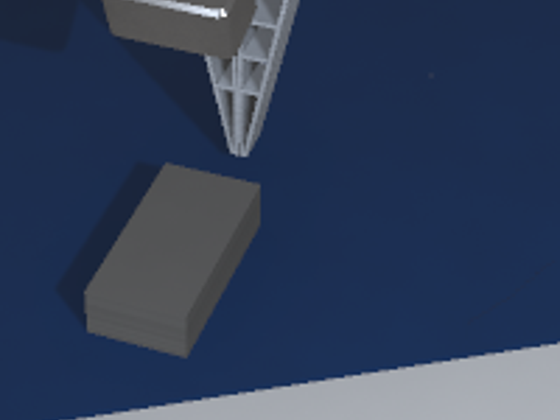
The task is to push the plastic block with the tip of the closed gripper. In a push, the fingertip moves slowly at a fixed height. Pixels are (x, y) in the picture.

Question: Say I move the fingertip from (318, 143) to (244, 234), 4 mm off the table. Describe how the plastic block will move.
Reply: It slides, and turns clockwise by about 5° (seen from above).
